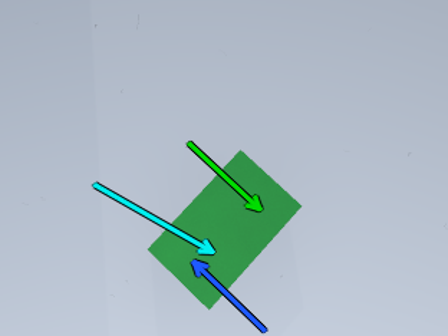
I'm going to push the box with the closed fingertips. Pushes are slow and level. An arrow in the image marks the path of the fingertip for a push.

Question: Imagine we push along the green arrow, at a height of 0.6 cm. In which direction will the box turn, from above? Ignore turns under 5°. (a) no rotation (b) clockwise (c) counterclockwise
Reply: b
